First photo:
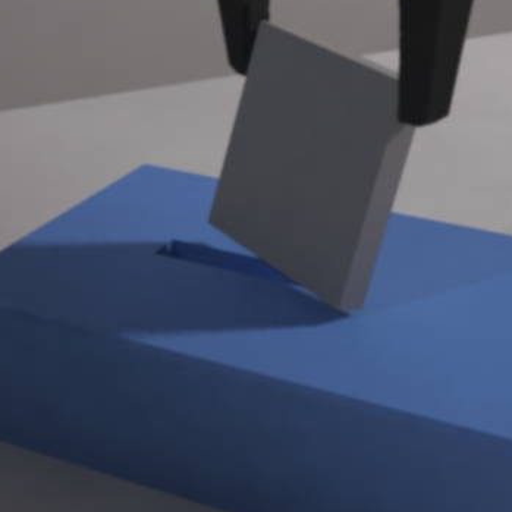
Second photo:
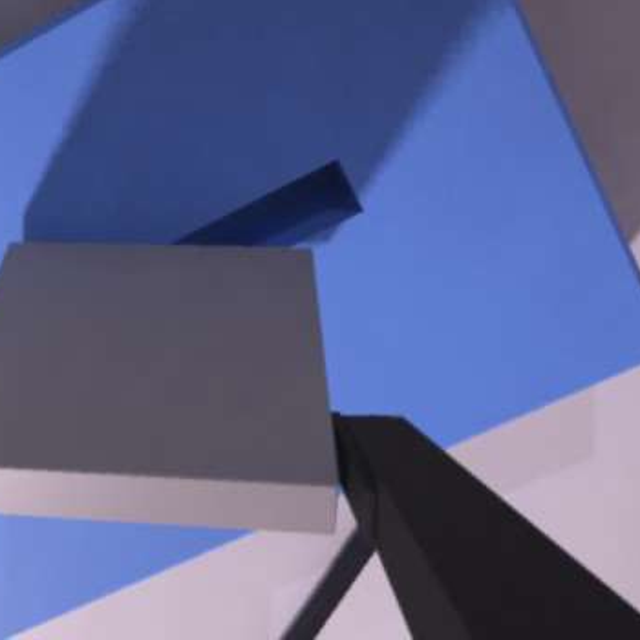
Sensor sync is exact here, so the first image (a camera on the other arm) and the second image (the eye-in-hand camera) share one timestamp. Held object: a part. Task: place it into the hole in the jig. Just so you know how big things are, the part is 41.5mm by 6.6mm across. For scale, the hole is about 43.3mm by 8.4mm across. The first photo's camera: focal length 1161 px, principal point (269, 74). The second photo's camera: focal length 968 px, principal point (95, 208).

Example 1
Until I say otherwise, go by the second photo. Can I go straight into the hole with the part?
No. Swing the part's rear end 4 degrees to the right and 13 degrees toward the viewer, pivoting on its leading end. Turn it 27 degrees anticlockwise, as seen from its rear end. Shift the part 7 mm to the right. Then push it straight in.
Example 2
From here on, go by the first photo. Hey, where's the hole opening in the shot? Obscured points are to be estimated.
(256, 266)
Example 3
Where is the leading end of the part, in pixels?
(280, 263)
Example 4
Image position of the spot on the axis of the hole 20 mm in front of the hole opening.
(260, 175)
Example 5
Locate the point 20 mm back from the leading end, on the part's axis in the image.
(306, 169)
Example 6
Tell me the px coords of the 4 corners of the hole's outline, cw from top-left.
(153, 253), (172, 239), (363, 281), (349, 297)
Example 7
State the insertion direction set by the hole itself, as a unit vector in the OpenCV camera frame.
[-0.04, 0.96, 0.27]
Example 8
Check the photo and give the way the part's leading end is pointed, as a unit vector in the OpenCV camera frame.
[-0.26, 0.95, 0.18]
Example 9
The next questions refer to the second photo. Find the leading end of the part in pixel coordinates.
(158, 264)
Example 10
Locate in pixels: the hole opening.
(210, 255)
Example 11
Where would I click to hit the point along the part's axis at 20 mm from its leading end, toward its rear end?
(144, 350)
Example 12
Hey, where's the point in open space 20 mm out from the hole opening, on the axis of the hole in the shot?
(216, 306)
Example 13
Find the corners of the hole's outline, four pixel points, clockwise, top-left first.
(63, 297), (337, 158), (364, 211), (91, 345)
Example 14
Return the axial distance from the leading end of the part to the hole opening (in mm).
3
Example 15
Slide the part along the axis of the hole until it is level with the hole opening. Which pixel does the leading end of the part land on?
(158, 256)
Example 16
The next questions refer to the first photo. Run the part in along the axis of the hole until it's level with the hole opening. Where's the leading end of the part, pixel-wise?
(279, 279)
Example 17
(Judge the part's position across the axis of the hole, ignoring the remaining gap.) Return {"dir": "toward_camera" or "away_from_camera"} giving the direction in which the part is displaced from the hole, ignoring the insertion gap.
{"dir": "toward_camera"}
